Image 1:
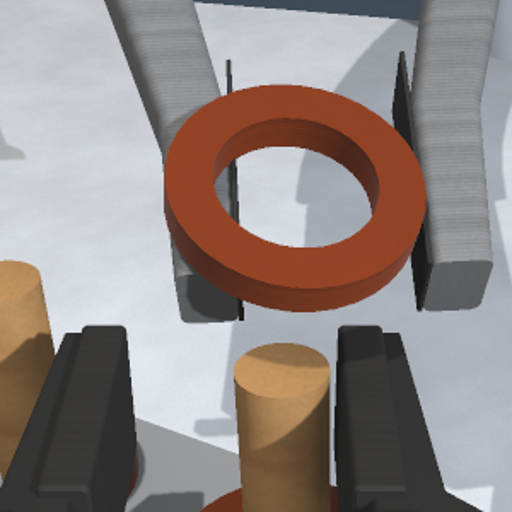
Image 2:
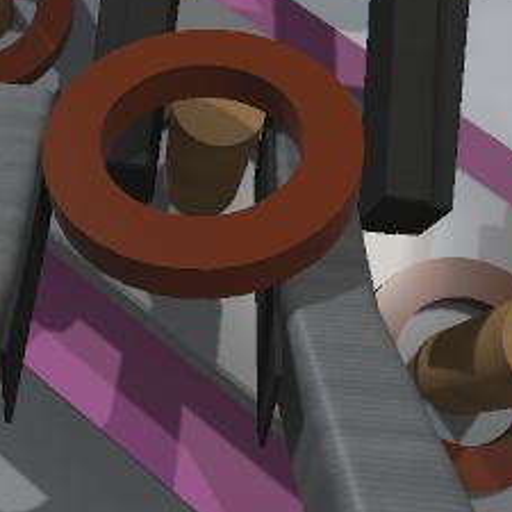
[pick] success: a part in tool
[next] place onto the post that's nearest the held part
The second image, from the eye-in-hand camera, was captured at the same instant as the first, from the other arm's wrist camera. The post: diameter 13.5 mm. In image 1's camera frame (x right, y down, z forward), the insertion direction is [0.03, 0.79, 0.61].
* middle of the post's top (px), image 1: [281, 369]
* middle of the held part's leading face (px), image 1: [291, 207]
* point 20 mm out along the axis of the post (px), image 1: [277, 240]
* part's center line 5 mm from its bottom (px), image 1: [296, 183]
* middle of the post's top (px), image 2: [220, 99]
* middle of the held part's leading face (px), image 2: [202, 168]
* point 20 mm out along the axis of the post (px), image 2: [234, 40]
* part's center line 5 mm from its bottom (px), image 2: [200, 139]
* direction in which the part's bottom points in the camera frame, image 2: [0.08, 0.73, 0.68]
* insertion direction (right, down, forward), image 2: [-0.01, 0.38, 0.93]
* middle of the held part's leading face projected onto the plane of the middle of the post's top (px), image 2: [194, 204]
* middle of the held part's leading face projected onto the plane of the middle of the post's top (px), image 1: [294, 311]
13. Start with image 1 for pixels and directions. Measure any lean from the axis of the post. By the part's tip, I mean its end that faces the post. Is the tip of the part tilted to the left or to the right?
The tip is tilted to the left.
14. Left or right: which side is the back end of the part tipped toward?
Right
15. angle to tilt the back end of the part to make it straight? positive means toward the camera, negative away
-24°
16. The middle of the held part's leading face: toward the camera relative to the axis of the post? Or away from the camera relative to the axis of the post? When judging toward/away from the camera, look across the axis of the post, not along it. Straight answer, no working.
away
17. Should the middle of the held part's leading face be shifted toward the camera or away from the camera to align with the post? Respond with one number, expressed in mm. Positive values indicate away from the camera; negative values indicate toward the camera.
-15.2
